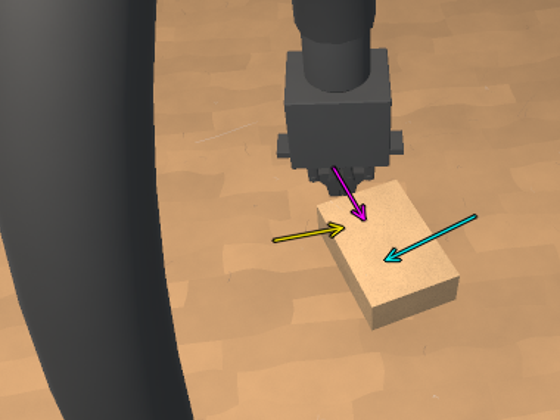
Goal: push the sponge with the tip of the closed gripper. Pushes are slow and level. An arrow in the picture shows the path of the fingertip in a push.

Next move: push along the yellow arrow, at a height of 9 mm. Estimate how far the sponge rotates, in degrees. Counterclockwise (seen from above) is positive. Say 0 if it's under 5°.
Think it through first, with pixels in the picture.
The push goes from [274, 240] to [342, 227].
In the picture, it goes mostly right.
The center of mass is at [384, 251]. Projected to the push's height, it's at [384, 256].
The push's line passes above the center of mass.
Pushing right, above the center of mass, turns it clockwise.
Answer: -29
